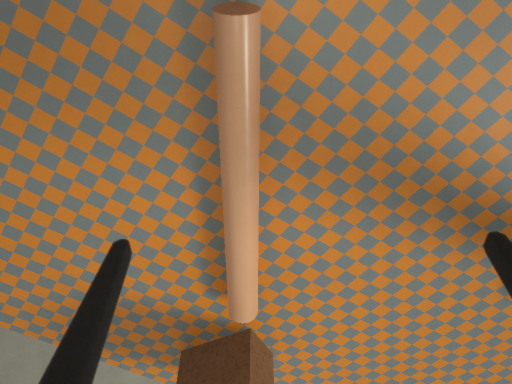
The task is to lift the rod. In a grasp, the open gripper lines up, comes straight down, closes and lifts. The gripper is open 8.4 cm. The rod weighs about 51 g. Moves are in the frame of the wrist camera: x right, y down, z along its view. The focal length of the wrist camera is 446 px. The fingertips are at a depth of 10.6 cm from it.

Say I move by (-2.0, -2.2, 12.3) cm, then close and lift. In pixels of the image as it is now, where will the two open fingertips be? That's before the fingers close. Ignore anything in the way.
(158, 175) and (322, 171)

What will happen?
It's held firmly, and lifts cleanly.

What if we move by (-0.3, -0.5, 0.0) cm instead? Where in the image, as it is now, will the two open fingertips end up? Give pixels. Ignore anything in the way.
(119, 224) and (474, 217)

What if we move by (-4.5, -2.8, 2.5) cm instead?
(2, 140) and (286, 134)

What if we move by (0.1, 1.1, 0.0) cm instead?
(133, 293) and (488, 287)
